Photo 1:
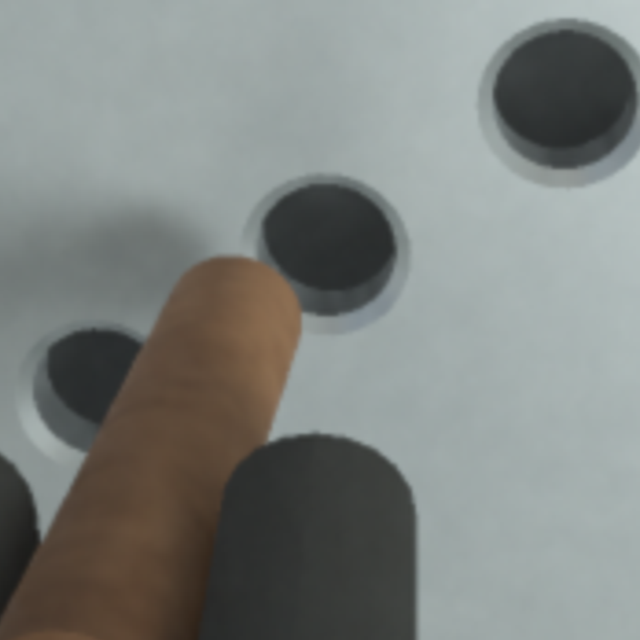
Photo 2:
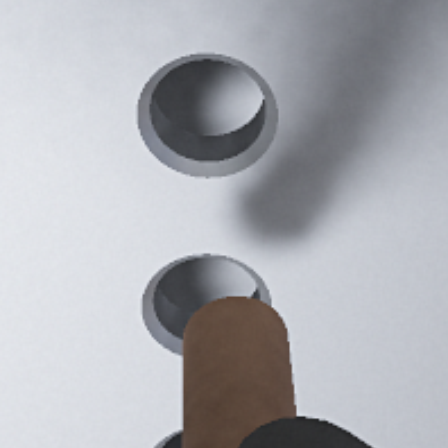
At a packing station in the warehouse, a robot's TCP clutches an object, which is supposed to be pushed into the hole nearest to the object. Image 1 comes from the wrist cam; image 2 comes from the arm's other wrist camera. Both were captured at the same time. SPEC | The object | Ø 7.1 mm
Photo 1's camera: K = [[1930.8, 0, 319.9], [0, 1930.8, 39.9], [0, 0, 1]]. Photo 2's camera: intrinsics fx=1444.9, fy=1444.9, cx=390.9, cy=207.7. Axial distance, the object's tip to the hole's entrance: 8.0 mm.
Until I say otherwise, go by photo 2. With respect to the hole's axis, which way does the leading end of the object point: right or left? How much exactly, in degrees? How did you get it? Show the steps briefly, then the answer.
Leading end at (235, 333)
10 mm back along its center line: (240, 424)
If it were straight, that would be at (235, 429)
The difference has a component of 4.8 px right
At about 16.36 px/mm, that's 4.8 / 16.36 = 0.3 mm
Its tail end leans asin(0.3 / 10) = 2° that way, so its leading end points left
Answer: 2° left

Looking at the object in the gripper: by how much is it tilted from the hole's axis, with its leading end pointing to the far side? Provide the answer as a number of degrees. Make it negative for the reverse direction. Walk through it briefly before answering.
If it were straight, the object would be seen about 36° from end-on
It's seen about 34° from end-on
Its tail end leans 36 - 34 = 2° to the near side, so its leading end points to the far side
Answer: 2

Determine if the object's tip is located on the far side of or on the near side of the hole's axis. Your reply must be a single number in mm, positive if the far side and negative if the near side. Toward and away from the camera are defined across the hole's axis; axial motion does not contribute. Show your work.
Photo 2: leading end at (235, 333), hole at (206, 308)
Photo 1: leading end at (236, 313), hole at (325, 255)
Let g be the gap along the axis, d the offset away from photo 2's camera, and s the offset to the right in photo 2
s ≈ 2.0 mm
In photo 2 it looks 1.6 mm out along the axis: 0.57 g + 0.82 d - 0.01 s = 1.6
In photo 1 it looks 3.7 mm out along the axis: 0.35 g - 0.65 d - 0.68 s = 3.7
Solving: g = 7.9 mm, d = -3.5 mm
Answer: -3.5

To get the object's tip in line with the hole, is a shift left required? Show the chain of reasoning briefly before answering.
Leading end at (235, 333), hole at (206, 308)
Gap along the axis ≈ 8.0 mm
Pushed straight in, it lands at (235, 268)
Its miss has a component of 28.0 px right
Scale that way ≈ 13.86 px/mm
Offset = 28.0 / 13.86 = 2.0 mm
Answer: Yes
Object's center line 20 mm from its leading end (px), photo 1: (161, 495)
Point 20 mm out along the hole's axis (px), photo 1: (297, 409)
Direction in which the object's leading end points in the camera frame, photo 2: [-0.12, -0.48, 0.87]
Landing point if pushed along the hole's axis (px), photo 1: (251, 259)
